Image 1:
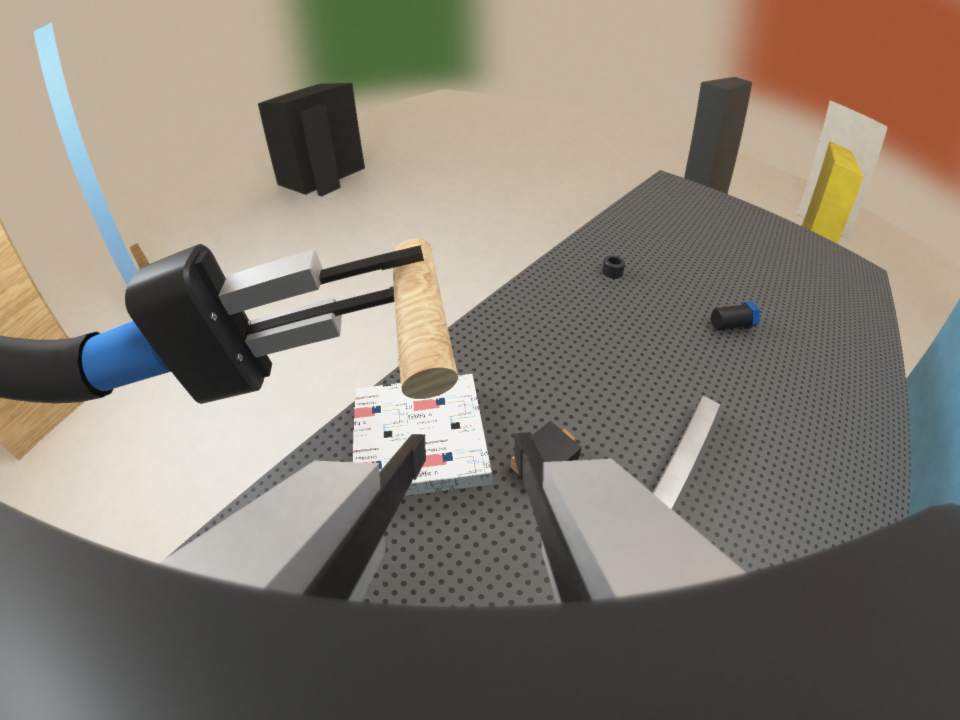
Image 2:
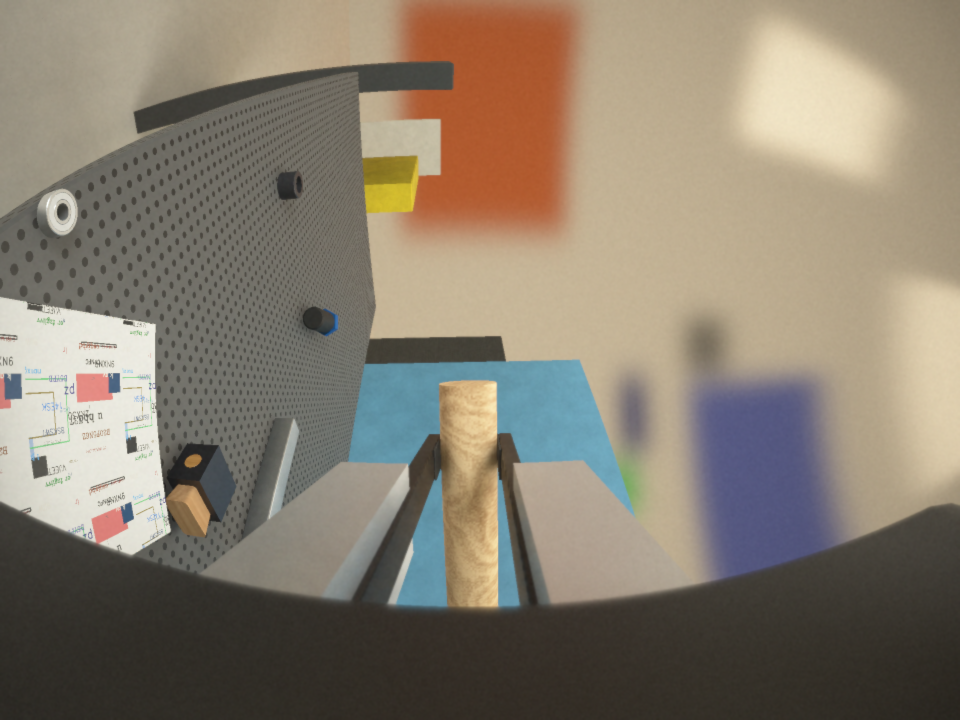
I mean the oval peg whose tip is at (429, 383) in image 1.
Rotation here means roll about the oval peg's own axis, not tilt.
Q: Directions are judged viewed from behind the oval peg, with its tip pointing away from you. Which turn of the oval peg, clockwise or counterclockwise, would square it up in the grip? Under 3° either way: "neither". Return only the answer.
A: Counterclockwise
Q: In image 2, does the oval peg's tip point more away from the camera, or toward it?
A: Away
